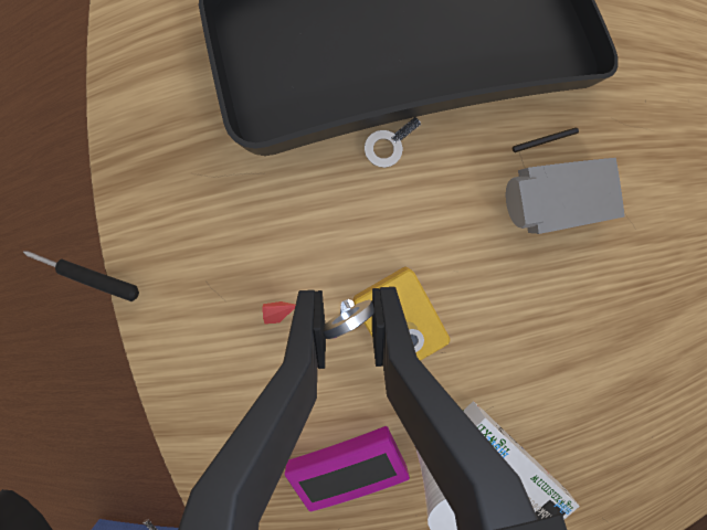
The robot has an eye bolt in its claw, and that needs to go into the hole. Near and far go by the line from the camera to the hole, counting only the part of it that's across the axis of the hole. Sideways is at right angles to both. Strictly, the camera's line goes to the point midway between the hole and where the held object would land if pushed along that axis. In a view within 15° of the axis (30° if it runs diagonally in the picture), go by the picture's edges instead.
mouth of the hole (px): [411, 341]
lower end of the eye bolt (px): [347, 306]
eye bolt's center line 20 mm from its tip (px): [348, 318]
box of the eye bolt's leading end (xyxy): [340, 299, 354, 313]
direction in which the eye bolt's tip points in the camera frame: [-0.01, -0.07, 1.00]
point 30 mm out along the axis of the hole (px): [425, 367]
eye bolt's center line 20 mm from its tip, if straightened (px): [348, 321]
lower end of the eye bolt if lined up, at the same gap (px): [421, 359]
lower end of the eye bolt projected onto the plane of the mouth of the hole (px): [347, 294]
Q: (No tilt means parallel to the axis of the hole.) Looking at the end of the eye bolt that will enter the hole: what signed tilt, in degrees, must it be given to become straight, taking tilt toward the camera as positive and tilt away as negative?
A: 2°
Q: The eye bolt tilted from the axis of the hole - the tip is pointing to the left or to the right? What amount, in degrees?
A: 1 degree left
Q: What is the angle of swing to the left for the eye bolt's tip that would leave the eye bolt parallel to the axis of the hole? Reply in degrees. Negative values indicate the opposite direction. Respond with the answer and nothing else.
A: -1
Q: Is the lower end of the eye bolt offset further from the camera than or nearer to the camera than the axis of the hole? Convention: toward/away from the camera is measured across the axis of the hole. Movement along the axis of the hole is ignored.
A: nearer
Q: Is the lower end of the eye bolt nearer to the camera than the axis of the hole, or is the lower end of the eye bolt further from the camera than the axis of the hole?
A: nearer
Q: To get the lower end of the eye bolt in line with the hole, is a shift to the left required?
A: no
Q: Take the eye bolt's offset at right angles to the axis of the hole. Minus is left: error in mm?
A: -19 mm
